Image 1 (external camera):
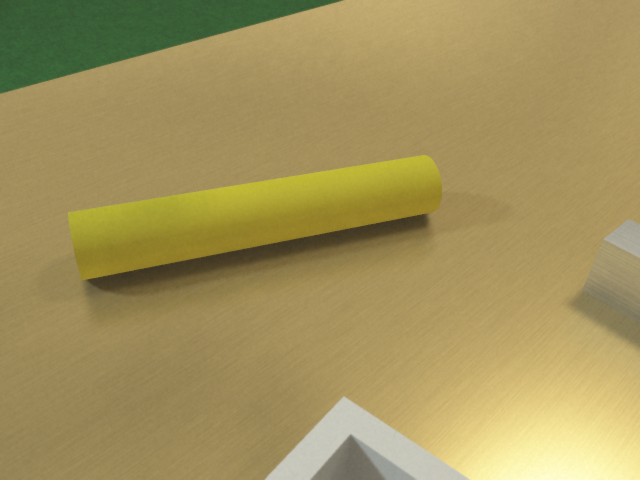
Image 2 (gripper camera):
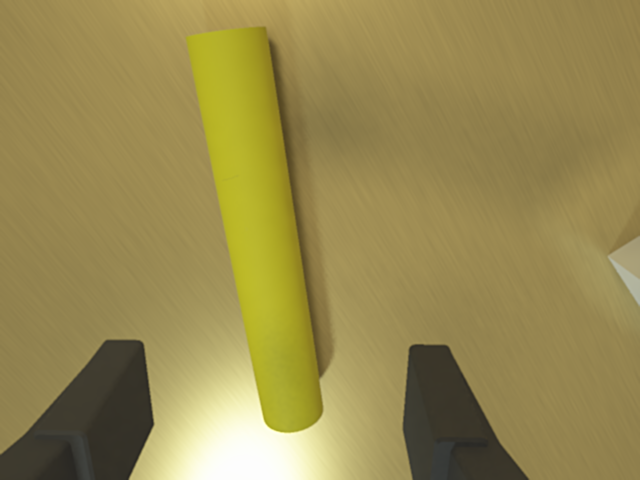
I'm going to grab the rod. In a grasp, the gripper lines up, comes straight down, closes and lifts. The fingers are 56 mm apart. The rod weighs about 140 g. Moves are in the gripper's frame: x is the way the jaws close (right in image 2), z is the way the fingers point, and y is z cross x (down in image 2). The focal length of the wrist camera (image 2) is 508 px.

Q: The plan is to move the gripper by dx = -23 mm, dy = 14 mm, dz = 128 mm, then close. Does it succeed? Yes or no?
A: Yes
